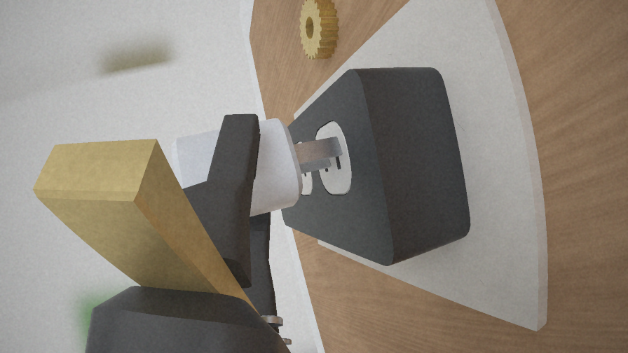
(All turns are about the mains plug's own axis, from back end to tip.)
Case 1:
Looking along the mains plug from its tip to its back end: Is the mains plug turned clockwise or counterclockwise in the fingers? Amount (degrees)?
counterclockwise, 23.0 degrees
